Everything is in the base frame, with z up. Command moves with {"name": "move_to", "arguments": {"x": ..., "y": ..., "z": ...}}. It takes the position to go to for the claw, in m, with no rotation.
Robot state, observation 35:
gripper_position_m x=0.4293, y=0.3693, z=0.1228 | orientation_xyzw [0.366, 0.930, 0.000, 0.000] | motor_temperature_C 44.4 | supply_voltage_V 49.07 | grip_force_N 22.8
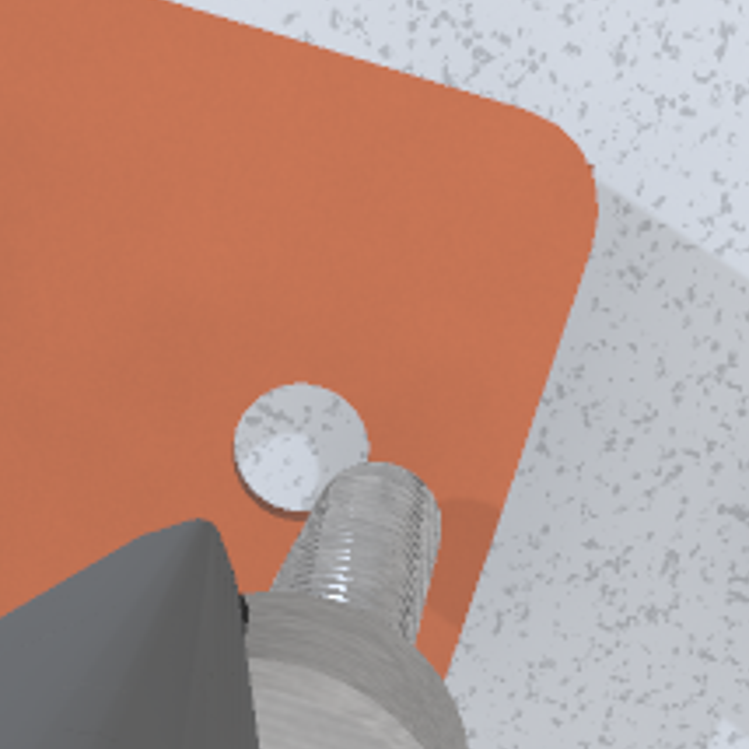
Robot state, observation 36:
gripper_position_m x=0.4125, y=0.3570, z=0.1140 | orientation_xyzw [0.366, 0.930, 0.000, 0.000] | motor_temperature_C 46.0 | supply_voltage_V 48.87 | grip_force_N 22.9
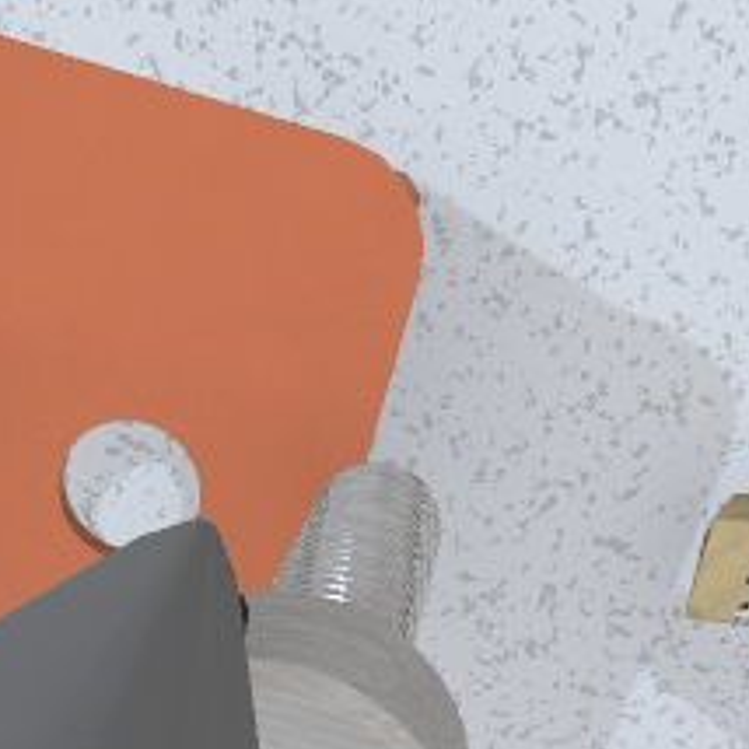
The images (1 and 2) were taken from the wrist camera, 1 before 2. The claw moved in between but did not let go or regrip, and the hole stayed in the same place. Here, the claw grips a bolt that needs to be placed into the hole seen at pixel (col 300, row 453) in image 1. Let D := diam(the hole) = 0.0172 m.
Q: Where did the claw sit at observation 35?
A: x=0.4293, y=0.3693, z=0.1228
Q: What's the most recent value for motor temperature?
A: 46.0 C
